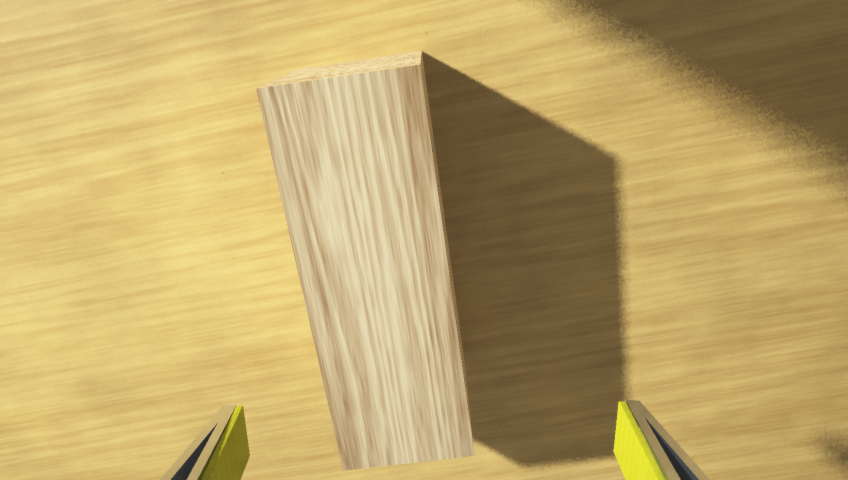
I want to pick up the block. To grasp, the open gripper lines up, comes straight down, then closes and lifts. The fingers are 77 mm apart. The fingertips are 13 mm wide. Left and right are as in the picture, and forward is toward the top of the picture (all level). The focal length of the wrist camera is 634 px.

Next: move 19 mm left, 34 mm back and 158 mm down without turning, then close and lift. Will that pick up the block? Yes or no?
Yes
